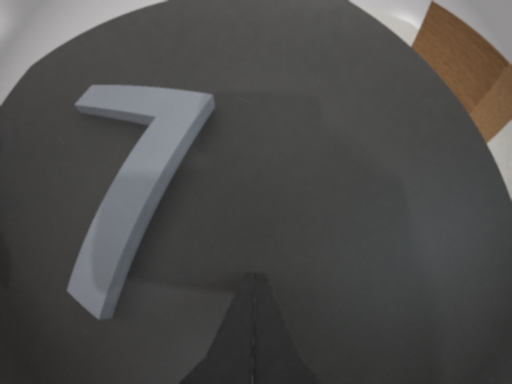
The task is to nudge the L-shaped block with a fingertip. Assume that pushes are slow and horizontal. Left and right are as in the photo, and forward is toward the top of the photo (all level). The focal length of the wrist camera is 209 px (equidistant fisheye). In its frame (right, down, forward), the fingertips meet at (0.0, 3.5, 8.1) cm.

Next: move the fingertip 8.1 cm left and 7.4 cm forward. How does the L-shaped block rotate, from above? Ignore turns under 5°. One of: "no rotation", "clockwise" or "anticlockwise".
no rotation

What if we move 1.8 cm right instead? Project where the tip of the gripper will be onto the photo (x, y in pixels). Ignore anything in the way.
(298, 275)

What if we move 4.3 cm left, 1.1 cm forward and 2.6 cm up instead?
(129, 234)
